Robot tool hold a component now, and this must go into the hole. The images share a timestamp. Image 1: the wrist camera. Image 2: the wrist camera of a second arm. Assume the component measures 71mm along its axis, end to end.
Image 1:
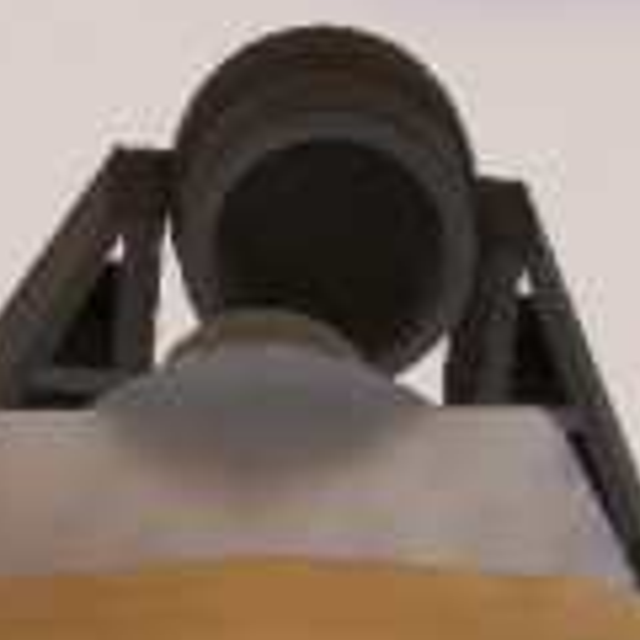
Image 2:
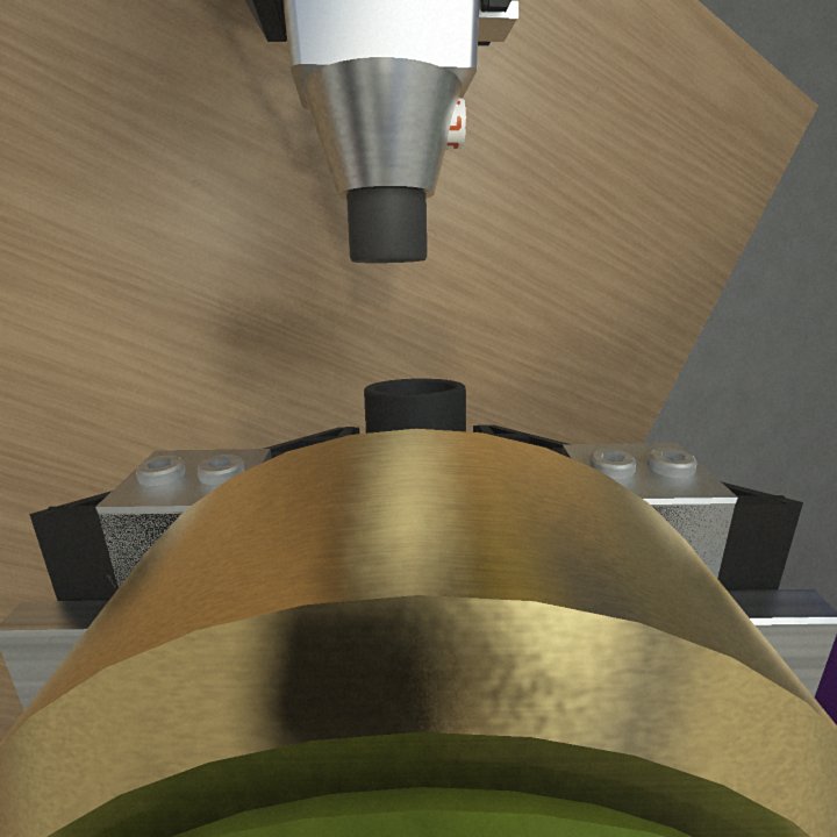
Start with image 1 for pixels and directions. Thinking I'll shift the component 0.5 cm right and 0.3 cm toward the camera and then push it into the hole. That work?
Yes. It's already straight, so go ahead.
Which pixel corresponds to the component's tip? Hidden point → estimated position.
(262, 418)
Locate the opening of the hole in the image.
(327, 254)
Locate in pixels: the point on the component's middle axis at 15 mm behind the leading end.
(262, 501)
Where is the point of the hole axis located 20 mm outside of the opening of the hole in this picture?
(335, 334)
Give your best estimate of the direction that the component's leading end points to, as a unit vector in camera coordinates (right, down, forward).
[0.00, -0.38, 0.93]
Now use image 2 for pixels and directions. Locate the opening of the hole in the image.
(414, 386)
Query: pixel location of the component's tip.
(388, 260)
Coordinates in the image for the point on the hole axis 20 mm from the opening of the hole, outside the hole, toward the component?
(412, 294)
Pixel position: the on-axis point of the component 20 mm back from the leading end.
(385, 154)
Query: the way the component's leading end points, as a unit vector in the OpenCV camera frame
[0.02, 0.97, 0.23]
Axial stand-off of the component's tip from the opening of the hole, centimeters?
2.7 cm
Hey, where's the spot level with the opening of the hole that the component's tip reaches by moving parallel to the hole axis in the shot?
(393, 389)
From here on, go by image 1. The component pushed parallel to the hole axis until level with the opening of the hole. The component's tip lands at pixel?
(262, 301)
